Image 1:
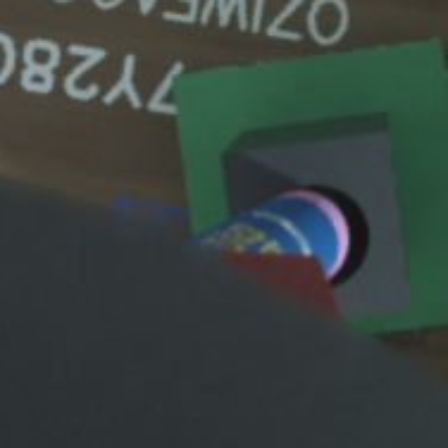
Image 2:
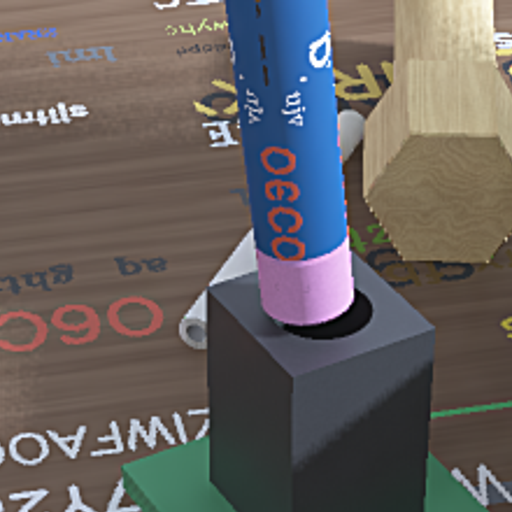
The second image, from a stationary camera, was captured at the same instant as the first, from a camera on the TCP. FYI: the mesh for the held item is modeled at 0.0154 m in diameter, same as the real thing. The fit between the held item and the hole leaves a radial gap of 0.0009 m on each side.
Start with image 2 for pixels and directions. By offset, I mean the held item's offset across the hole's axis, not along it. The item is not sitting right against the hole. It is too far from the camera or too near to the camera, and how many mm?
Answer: Too near to the camera, by 1 mm.

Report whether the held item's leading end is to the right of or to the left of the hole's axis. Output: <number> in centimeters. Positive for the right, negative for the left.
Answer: -0.2

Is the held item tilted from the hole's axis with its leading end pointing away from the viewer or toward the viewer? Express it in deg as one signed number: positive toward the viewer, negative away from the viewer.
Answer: 1.4

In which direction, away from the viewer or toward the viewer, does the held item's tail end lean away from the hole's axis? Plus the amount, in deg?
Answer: Away, 1.4 deg
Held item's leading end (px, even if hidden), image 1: (301, 238)
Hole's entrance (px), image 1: (316, 237)
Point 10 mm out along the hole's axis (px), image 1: (314, 247)
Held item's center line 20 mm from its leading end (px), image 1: (283, 250)
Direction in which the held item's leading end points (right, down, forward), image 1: [0.08, 0.06, 1.00]
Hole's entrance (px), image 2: (321, 309)
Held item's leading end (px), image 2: (308, 303)
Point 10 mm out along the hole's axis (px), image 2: (322, 259)
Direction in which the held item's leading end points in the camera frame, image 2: [0.09, 0.76, 0.64]
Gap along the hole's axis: 0.2 cm
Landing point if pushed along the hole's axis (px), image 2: (308, 312)
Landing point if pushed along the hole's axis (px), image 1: (301, 236)

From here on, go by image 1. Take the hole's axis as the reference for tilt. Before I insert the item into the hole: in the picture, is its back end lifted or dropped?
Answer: Lifted
